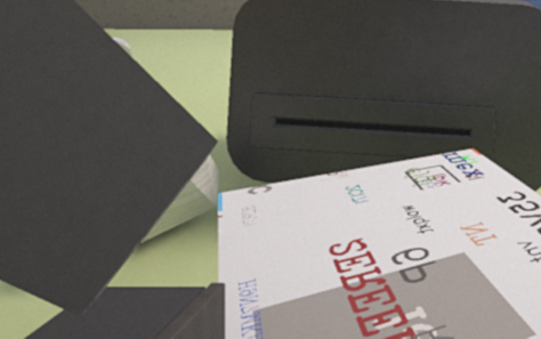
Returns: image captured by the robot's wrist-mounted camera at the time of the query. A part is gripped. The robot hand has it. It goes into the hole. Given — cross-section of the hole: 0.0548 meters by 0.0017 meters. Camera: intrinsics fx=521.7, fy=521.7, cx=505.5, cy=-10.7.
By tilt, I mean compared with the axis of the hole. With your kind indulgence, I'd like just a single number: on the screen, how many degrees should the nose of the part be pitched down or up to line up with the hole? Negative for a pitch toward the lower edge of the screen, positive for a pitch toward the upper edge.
-2°
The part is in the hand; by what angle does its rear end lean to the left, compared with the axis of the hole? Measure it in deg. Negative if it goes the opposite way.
-29
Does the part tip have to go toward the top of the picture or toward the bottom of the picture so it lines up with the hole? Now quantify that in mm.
1 mm up
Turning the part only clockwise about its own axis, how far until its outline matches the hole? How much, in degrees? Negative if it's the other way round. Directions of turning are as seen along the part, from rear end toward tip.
+3
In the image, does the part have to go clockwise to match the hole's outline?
Yes.
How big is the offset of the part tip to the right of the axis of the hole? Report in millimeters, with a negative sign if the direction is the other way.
+6
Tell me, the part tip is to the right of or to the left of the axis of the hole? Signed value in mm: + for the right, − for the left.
+6
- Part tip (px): (360, 170)
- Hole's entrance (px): (372, 127)
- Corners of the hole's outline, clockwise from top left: (276, 119), (468, 130), (467, 136), (276, 125)
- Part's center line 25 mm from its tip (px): (394, 218)
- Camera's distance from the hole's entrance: 15.5 cm
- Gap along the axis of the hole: 32 mm
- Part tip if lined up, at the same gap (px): (334, 167)
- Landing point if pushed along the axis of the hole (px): (392, 129)
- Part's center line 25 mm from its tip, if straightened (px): (318, 222)
